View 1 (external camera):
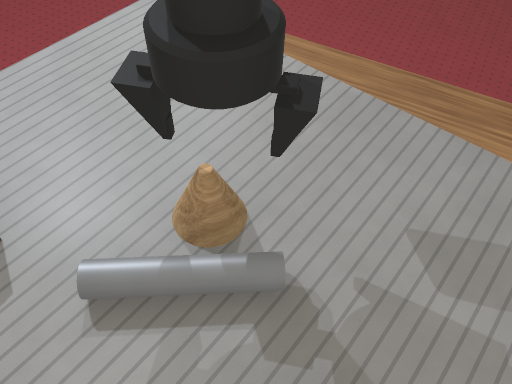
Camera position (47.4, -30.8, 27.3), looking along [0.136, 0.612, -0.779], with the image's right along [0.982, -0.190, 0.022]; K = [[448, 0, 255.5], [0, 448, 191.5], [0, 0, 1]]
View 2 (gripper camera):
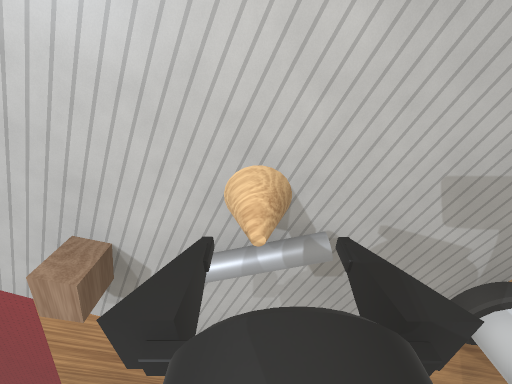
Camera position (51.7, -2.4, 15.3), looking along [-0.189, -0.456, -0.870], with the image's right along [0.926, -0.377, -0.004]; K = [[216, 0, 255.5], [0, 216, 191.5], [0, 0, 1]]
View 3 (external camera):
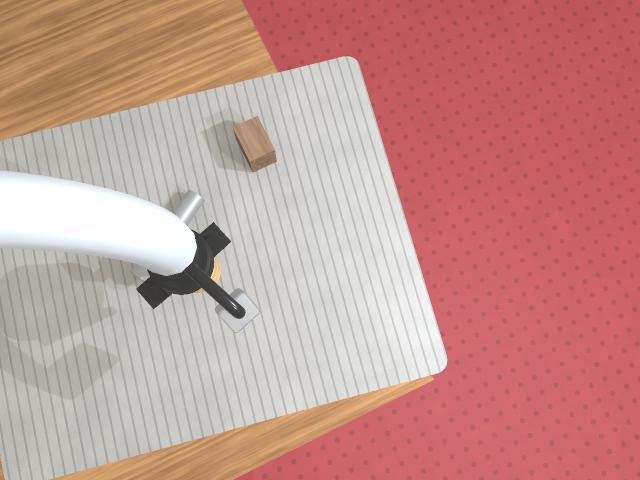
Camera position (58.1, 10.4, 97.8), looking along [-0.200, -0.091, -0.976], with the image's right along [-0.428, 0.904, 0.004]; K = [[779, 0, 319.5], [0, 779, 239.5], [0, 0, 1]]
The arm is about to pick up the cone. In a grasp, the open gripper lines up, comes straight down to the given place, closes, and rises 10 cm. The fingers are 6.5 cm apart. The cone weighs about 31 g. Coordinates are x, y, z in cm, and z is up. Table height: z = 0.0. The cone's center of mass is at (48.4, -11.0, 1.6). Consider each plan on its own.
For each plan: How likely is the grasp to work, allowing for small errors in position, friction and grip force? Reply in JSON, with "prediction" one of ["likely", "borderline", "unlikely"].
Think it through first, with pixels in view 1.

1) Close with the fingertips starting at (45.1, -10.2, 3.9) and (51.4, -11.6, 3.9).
Open fingertips: (157, 180) and (252, 182)
Their height above the table: 3.9 cm
Way in: clear.
The fingers overlap it by 1.4 cm from their tips.
Width at the pads: 2.0 cm
Once gripped, the pads press on it about 25° from head-on.
Weight: about 31 g
Center of mass: (208, 202), 0.0 cm horizontally from the middle of where it's gripped
The pads can hold that.
Answer: {"prediction": "likely"}

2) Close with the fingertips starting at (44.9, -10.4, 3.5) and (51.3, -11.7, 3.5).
Open fingertips: (155, 185) and (250, 188)
Their height above the table: 3.5 cm
Way in: clear.
The fingers overlap it by 1.7 cm from their tips.
Width at the pads: 2.3 cm
Once gripped, the pads press on it about 25° from head-on.
Weight: about 31 g
Center of mass: (208, 202), 0.1 cm horizontally from the middle of where it's gripped
The pads can hold that.
Answer: {"prediction": "likely"}
